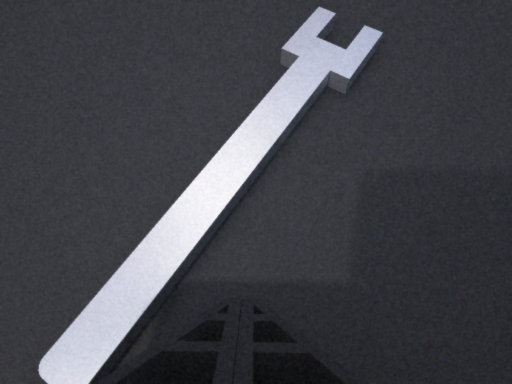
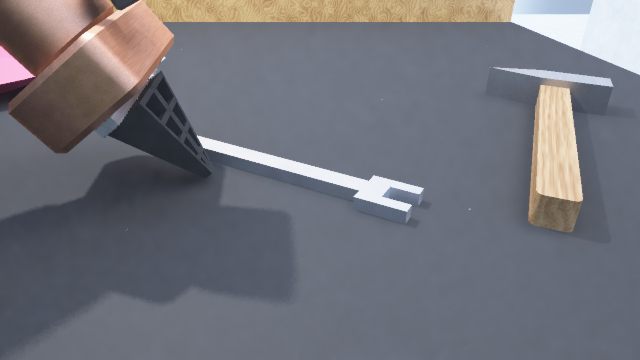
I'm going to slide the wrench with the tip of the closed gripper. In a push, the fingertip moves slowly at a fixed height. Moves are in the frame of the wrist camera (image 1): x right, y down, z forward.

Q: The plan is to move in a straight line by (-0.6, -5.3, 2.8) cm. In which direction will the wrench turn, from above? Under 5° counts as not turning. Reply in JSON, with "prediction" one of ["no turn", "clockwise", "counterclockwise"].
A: {"prediction": "clockwise"}
